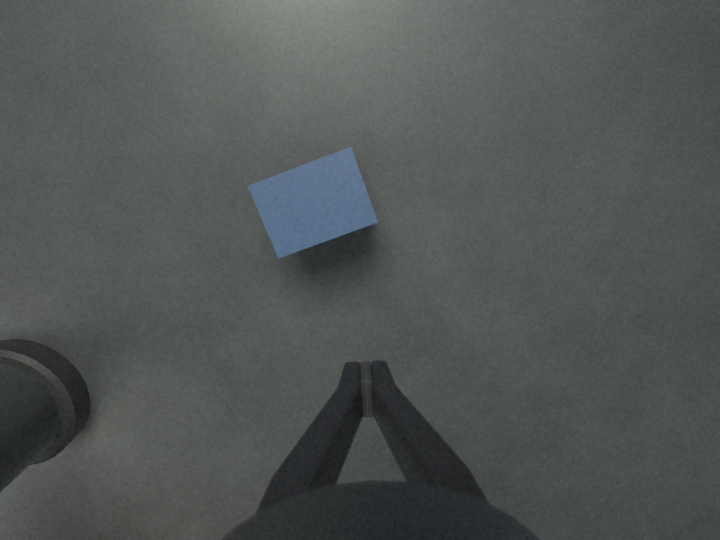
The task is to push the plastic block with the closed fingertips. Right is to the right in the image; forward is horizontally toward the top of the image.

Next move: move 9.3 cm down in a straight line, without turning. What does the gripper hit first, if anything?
Nothing
